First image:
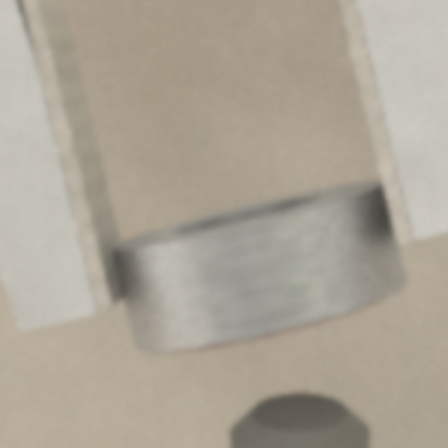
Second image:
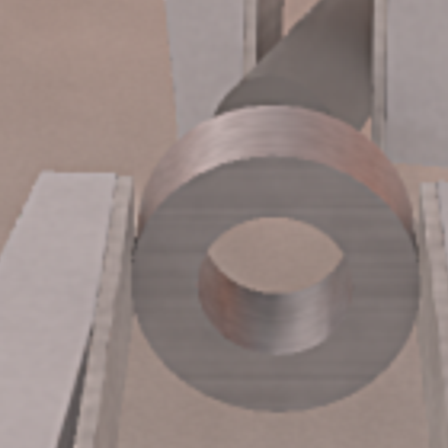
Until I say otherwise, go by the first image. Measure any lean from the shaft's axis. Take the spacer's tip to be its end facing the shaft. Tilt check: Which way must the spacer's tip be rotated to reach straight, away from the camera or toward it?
The tip must be rotated 13° away from the camera.
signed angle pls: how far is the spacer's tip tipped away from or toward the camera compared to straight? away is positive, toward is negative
-13°
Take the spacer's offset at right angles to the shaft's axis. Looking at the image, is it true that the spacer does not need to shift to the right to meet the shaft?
No
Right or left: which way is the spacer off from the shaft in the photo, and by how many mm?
Left, 2 mm
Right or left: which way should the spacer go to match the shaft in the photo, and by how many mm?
Right, 2 mm
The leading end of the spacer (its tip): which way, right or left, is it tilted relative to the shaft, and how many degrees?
Right, 12°
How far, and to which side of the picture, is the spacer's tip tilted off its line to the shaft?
12° to the right
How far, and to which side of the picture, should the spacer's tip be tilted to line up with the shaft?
12° to the left
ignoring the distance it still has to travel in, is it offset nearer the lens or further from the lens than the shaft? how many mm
further from the lens, 4 mm
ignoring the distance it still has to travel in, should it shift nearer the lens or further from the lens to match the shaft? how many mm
nearer the lens, 4 mm
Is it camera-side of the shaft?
No.
